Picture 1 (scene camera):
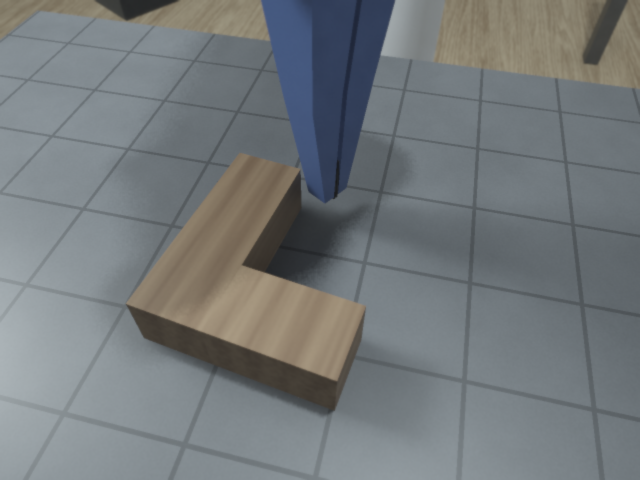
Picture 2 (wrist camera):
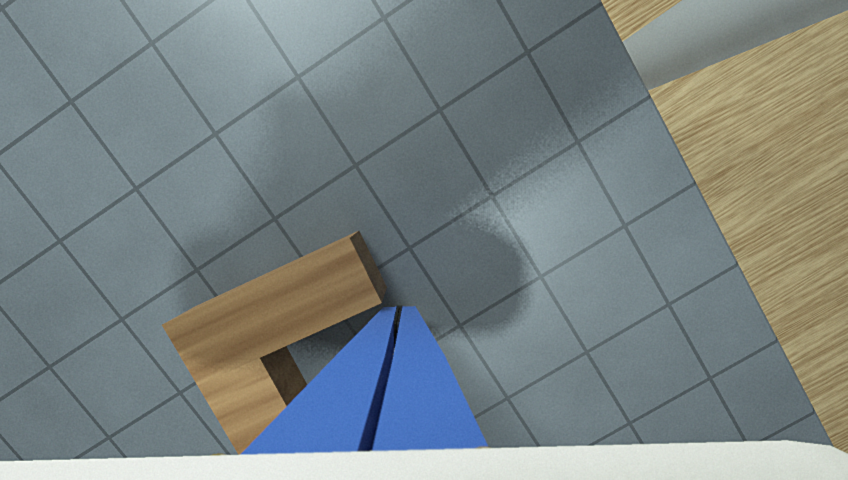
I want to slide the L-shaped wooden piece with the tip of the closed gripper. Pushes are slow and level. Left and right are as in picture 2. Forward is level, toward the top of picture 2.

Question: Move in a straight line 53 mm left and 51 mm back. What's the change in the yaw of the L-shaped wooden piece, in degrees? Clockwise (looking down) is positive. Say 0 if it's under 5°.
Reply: 25
